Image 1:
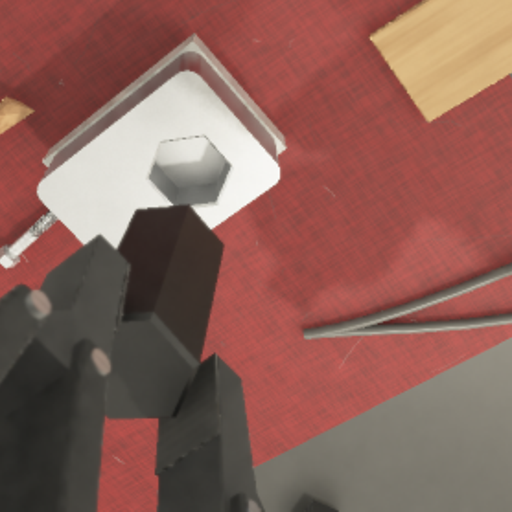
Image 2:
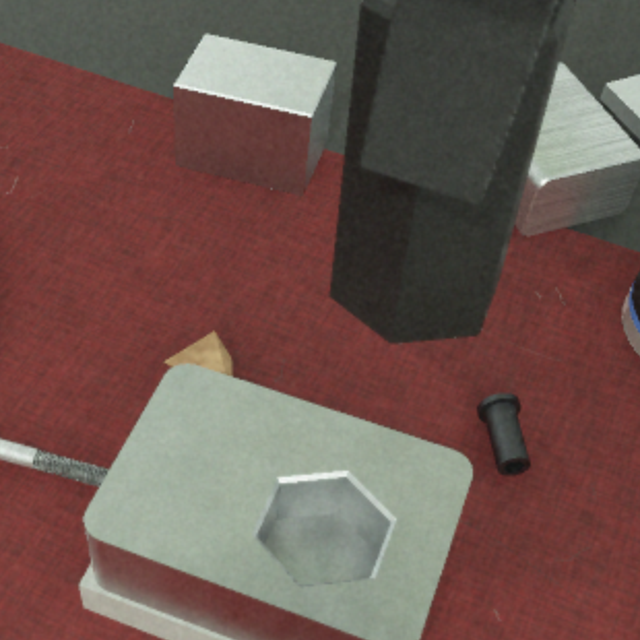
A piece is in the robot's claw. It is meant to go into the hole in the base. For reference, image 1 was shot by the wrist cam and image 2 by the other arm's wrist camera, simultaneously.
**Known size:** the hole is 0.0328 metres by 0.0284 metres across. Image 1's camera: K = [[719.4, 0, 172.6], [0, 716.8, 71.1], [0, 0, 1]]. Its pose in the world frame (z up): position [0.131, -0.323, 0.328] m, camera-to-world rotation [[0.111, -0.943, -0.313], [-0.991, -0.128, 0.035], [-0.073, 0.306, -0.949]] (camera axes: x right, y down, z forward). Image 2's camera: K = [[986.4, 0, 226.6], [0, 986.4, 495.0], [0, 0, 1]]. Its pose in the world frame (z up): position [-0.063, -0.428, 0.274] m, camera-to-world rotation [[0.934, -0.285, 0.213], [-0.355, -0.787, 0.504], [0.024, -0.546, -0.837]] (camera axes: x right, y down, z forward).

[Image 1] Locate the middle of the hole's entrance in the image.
(189, 173)

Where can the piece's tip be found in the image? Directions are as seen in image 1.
(171, 247)

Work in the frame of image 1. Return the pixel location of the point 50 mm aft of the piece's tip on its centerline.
(133, 359)

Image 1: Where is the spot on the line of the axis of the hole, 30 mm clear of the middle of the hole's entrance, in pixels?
(184, 211)

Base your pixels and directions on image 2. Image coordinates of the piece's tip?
(413, 294)

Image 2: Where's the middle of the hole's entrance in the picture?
(324, 526)

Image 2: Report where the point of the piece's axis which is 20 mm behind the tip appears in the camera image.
(432, 198)

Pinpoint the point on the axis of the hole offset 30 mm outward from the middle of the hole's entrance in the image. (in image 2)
(339, 453)

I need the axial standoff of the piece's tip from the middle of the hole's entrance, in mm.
70.8 mm

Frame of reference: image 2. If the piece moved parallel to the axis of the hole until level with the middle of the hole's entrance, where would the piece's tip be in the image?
(360, 504)

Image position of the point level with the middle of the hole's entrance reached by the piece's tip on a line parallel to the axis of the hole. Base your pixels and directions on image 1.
(185, 147)

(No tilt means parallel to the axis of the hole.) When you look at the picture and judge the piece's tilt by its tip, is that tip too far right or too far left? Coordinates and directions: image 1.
The tip is too far right.

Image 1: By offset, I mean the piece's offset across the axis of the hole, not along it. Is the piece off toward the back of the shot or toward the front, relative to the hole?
Toward the front

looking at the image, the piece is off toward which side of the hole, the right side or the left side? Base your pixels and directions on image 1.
the left side

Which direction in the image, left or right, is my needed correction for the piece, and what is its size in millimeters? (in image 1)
Right, 2.7 mm

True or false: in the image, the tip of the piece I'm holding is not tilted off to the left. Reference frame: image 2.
True

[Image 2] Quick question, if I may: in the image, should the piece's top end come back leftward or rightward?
It should come back 3° rightward.
